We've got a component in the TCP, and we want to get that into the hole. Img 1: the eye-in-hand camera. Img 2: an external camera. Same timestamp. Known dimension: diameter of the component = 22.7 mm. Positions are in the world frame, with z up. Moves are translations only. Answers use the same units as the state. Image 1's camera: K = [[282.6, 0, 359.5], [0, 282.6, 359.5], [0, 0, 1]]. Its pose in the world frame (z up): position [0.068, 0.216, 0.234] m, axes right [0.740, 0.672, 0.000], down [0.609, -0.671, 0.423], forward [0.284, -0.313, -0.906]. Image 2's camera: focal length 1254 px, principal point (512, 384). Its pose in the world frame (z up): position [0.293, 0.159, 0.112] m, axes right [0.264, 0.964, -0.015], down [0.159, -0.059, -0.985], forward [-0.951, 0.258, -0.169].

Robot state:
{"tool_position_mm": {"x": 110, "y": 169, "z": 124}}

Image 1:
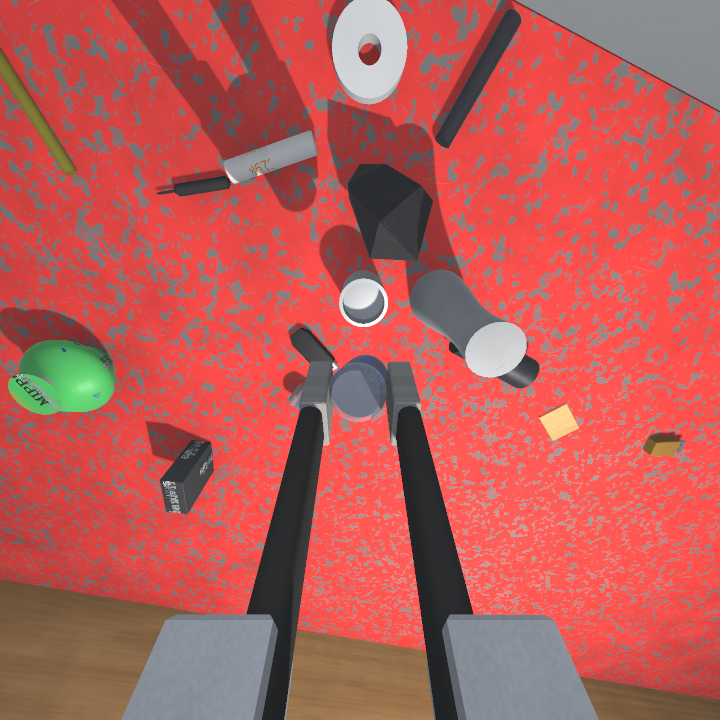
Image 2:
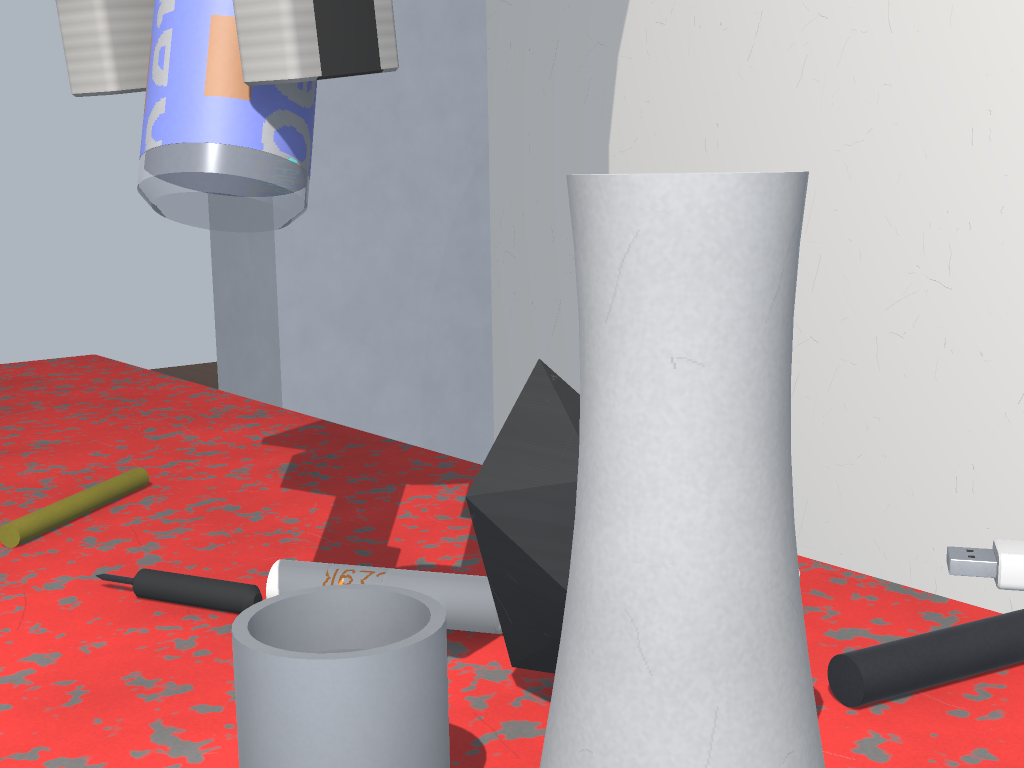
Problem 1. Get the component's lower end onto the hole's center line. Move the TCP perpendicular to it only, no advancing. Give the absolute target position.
{"x": 95, "y": 185, "z": 124}
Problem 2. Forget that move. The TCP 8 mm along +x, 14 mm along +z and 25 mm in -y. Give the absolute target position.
{"x": 118, "y": 144, "z": 138}
